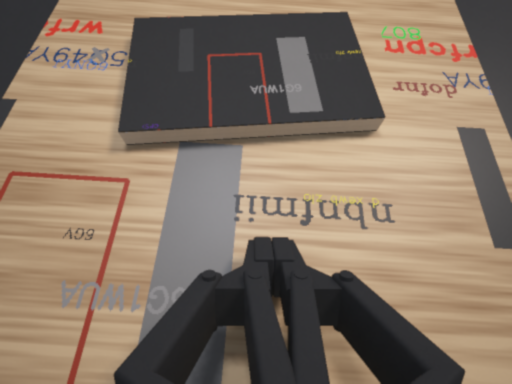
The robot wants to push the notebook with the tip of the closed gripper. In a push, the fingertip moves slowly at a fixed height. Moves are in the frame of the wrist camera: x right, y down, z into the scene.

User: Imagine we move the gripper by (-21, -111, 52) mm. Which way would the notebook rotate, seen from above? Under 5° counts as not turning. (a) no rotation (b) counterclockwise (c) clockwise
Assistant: c

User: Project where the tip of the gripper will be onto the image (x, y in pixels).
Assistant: (233, 58)

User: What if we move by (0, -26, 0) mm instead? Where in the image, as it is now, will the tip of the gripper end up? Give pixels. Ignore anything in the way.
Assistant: (270, 195)
